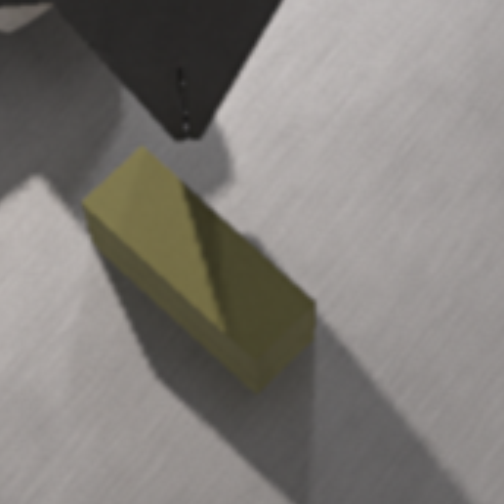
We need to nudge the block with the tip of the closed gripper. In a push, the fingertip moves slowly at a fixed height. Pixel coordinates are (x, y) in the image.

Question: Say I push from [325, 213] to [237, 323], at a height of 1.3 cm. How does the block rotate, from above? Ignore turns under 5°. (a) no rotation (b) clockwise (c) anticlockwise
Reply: b
